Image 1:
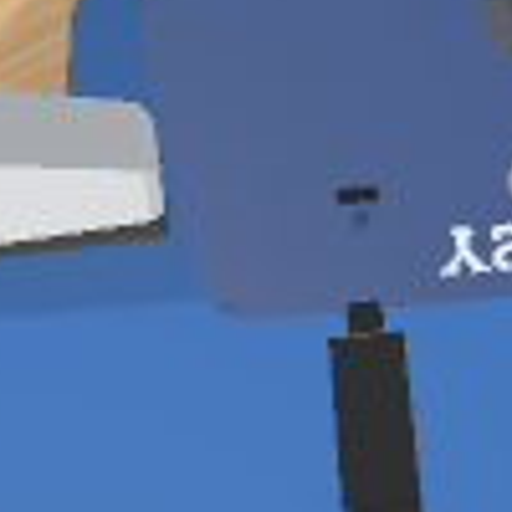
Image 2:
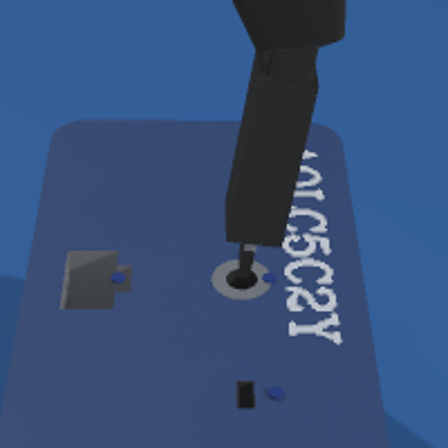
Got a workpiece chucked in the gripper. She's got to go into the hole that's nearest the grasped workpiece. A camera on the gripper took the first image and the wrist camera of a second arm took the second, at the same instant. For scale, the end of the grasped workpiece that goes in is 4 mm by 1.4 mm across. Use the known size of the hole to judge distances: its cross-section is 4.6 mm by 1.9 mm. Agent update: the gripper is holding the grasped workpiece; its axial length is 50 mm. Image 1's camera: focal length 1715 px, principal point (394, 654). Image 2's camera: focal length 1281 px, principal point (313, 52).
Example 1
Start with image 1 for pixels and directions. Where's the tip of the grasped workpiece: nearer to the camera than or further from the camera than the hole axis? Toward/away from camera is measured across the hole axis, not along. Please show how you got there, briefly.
Image 1: tip at (363, 304), hole at (357, 195)
Image 2: tip at (242, 270), hole at (245, 394)
Let g be the gap along the axis, d the offset away from image 1's camera, and s the offset to the right in image 1
s ≈ 0.5 mm
In image 1 it looks 11.7 mm out along the axis: 0.62 g + 0.79 d = 11.7
In image 2 it looks -1.1 mm across the axis (right is positive): 1.0 d + 0.03 s = -1.1
Solving: g = 20.3 mm, d = -1.1 mm
Final answer: Nearer

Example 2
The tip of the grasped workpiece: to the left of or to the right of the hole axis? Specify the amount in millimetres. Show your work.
Tip at (363, 304), hole at (357, 195)
Gap along the axis ≈ 20.5 mm
Pushed straight in, it lands at (361, 187)
Its miss has a component of 4.6 px to the right
Scale that way ≈ 8.41 px/mm
Offset = 4.6 / 8.41 = 0.5 mm
Final answer: 0.5 mm right

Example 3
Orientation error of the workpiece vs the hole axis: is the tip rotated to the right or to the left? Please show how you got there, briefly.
Tip at (363, 304)
20 mm back along its center line: (377, 449)
If it were straight, that would be at (366, 433)
The difference has a component of 10.9 px to the right
At about 9.51 px/mm, that's 10.9 / 9.51 = 1.1 mm
Its back end leans asin(1.1 / 20) = 3° that way, so its tip points to the left
Final answer: Left

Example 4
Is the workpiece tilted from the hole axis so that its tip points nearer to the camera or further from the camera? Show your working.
Tip at (363, 304)
20 mm back along its center line: (377, 449)
If it were straight, that would be at (366, 433)
The difference has a component of 17.6 px further from the camera
At about 6.66 px/mm, that's 17.6 / 6.66 = 2.6 mm
Its back end leans asin(2.6 / 20) = 7° that way, so its tip points nearer to the camera
Final answer: Nearer
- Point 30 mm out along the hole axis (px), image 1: (360, 371)
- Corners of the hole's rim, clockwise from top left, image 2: (237, 381), (252, 381), (253, 407), (238, 407)
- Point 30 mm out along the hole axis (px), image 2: (254, 213)
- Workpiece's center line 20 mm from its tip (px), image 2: (272, 134)
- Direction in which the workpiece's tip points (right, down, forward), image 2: [-0.20, 0.87, 0.46]
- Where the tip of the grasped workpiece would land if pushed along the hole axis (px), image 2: (237, 390)

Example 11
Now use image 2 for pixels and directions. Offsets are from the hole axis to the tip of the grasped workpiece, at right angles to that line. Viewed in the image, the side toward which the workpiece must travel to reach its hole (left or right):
Right

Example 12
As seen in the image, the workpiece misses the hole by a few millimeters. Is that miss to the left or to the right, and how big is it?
To the left, 1.1 mm

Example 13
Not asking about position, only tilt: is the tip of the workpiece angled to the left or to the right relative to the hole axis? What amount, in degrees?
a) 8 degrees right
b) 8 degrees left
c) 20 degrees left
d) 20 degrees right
b
